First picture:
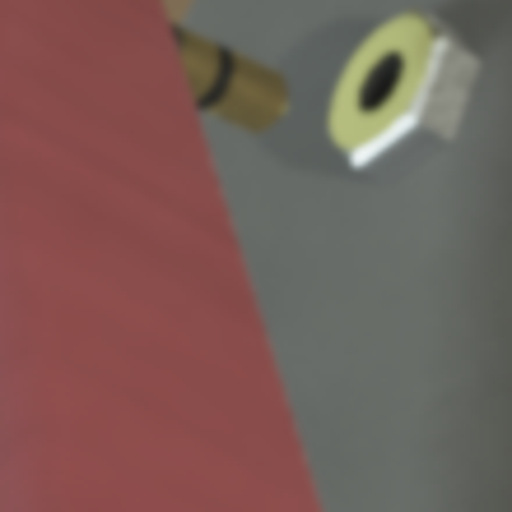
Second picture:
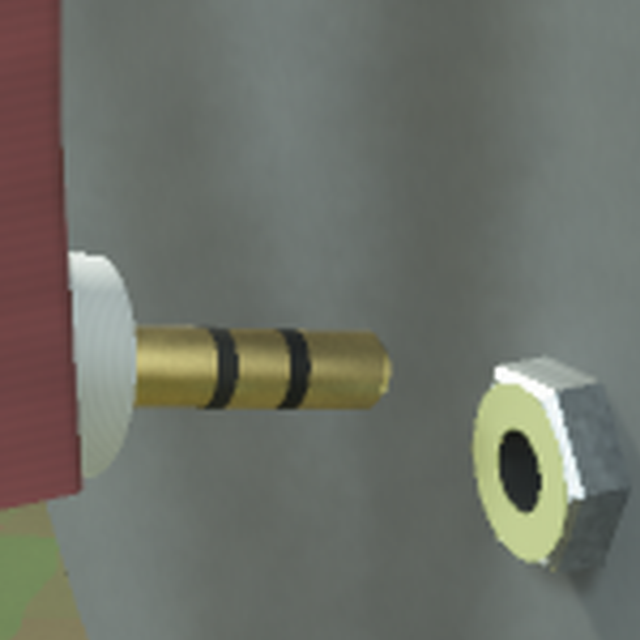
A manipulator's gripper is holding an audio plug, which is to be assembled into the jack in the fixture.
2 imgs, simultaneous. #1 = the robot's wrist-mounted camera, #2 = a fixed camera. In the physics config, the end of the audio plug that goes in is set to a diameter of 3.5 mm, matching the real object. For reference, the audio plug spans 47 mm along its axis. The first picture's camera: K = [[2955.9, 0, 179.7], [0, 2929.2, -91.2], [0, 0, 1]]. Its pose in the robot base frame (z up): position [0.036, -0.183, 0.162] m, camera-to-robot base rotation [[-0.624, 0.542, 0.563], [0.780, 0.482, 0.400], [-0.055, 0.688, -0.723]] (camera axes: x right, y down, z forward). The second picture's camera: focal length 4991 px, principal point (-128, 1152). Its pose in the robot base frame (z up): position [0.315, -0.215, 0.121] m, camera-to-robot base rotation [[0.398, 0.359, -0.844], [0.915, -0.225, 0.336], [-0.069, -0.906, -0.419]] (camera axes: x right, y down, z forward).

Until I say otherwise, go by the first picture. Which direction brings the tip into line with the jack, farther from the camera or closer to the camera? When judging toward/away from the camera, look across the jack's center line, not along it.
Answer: Farther
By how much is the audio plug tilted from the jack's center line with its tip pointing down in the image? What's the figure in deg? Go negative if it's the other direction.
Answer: -4.9
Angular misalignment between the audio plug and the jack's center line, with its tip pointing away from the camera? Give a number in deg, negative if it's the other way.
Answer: 9.4
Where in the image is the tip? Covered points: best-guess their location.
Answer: (271, 105)
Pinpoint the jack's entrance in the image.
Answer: (380, 82)
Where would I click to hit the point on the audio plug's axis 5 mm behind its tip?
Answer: (199, 72)
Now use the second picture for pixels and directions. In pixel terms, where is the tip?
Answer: (376, 370)
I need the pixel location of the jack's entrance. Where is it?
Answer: (520, 471)
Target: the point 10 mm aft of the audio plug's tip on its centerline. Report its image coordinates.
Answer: (173, 367)
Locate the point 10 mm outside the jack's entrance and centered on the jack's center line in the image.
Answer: (325, 511)
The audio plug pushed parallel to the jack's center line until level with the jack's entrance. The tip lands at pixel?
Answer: (520, 342)
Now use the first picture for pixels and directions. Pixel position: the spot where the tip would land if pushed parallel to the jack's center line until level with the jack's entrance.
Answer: (377, 167)
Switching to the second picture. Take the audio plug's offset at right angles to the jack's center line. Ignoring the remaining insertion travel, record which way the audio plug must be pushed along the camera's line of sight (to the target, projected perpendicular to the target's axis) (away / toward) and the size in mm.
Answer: Away, 2.2 mm
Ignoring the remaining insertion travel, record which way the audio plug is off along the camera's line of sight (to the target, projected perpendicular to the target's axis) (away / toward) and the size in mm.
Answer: Toward, 2.2 mm
